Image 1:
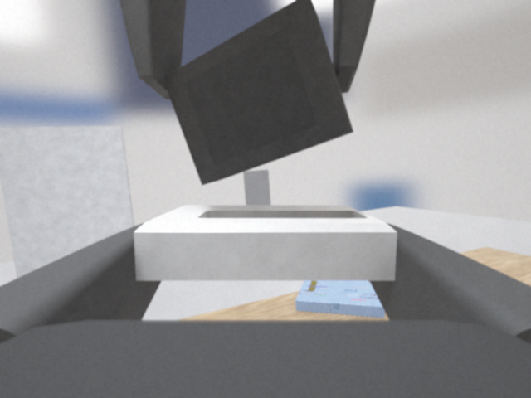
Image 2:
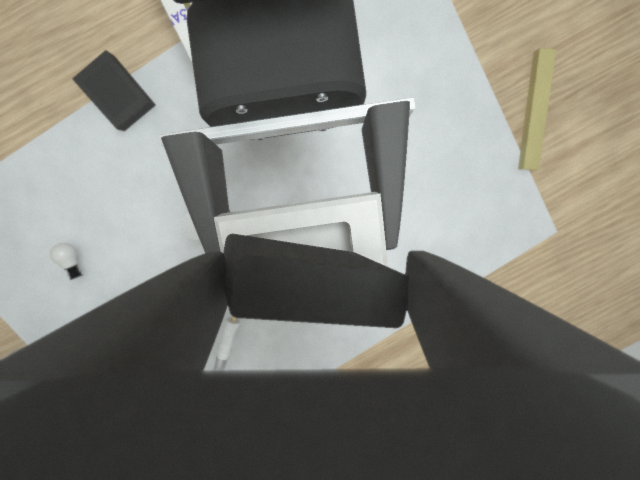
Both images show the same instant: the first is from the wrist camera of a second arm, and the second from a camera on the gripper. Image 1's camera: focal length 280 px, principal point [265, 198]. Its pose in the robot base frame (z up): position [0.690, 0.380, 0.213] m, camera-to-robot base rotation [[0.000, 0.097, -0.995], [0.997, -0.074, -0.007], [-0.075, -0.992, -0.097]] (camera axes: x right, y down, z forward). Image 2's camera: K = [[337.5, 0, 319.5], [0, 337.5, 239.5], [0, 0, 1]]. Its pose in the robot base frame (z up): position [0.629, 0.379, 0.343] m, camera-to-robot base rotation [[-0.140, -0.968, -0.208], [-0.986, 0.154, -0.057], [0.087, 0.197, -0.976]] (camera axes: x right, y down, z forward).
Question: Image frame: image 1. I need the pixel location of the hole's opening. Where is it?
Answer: [281, 214]

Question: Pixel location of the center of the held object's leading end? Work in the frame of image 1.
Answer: [274, 159]

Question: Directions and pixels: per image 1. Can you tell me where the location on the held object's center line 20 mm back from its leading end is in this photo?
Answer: [255, 102]

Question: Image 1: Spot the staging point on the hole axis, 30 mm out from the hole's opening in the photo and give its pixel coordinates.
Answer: [281, 123]

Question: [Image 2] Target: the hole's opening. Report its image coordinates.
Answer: [290, 249]

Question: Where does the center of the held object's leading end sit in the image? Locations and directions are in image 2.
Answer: [293, 264]

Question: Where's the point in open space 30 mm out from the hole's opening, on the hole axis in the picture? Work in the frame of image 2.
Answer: [284, 268]

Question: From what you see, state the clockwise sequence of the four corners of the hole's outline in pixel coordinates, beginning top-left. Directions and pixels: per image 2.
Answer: [225, 238], [349, 220], [354, 259], [233, 276]

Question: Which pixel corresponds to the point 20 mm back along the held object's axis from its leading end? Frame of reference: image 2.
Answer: [309, 278]

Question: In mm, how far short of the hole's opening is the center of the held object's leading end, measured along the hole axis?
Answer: 18.3 mm

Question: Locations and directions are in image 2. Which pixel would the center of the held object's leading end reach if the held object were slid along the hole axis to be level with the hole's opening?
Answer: [296, 253]

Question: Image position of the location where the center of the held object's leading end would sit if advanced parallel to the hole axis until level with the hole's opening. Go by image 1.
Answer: [274, 213]

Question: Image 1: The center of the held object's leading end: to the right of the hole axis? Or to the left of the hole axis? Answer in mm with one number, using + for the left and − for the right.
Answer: 2.2

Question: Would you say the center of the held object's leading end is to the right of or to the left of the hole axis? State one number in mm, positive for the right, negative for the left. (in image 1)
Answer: -2.2

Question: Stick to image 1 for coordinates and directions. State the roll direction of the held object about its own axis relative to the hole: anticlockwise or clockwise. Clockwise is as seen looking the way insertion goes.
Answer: Clockwise

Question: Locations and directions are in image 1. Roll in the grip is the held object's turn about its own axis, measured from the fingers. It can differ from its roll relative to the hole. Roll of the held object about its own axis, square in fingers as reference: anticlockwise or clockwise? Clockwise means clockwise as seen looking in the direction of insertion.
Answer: Clockwise

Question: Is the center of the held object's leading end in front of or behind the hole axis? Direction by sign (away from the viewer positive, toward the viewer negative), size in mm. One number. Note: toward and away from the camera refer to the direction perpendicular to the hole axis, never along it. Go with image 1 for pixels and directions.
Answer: 2.0

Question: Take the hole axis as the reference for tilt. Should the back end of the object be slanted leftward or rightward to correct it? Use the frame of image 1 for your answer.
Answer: It should be slanted rightward.

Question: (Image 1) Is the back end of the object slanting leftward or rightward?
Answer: It slants leftward.

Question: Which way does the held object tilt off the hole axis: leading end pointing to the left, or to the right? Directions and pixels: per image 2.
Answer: Left
